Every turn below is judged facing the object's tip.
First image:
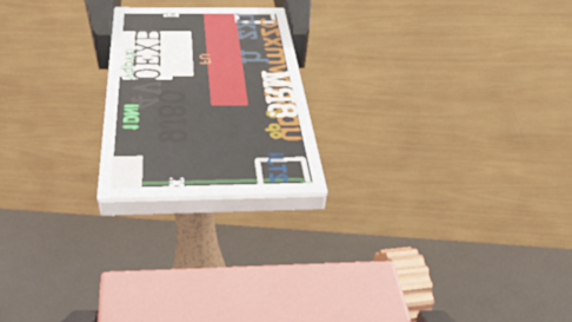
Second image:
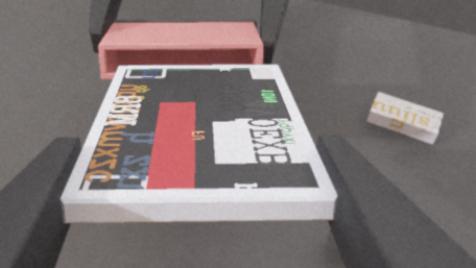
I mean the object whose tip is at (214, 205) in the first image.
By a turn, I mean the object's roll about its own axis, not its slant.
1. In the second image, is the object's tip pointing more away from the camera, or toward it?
away
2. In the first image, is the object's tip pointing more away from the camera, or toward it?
toward
